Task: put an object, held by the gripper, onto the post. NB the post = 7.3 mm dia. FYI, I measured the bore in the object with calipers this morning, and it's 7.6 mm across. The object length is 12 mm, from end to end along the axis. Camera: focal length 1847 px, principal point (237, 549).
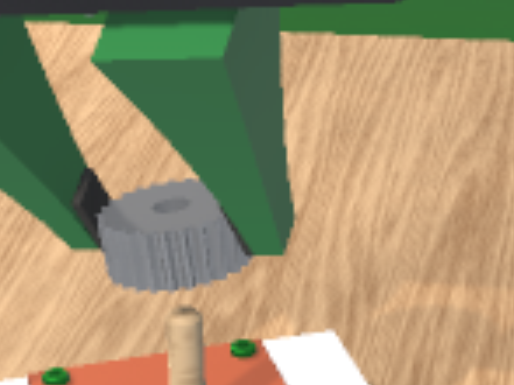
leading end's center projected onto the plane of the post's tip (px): (184, 311)
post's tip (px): (183, 311)
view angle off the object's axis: 68.6°
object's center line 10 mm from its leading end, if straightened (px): (178, 215)
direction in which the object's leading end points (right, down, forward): [0.15, 0.85, 0.51]
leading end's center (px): (181, 262)
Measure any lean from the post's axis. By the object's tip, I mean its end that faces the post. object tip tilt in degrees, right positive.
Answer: 6.4
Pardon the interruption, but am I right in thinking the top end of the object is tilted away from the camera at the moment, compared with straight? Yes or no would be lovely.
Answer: Yes
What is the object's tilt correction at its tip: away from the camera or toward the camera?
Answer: The tip needs 4.4° away from the camera.
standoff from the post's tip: 10.8 mm
